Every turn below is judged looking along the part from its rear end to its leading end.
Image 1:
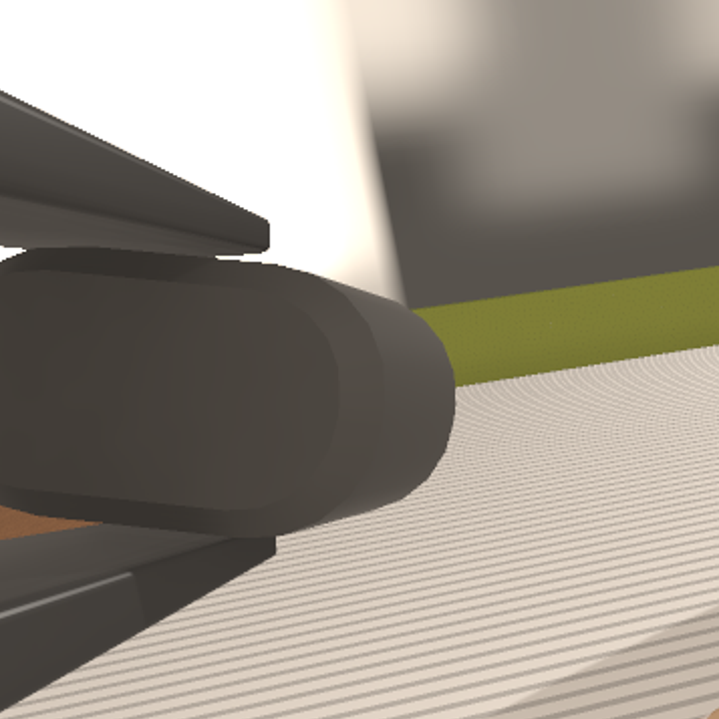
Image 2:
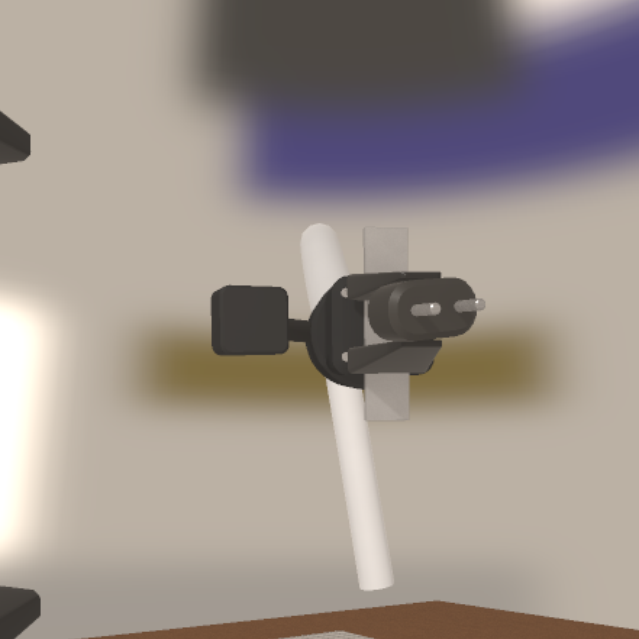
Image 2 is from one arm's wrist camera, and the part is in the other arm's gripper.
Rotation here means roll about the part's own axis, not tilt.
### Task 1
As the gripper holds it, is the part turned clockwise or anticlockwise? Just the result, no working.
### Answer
Clockwise

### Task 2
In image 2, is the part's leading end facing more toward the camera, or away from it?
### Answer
Toward

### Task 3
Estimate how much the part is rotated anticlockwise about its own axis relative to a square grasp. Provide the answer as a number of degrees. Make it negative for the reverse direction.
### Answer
-6
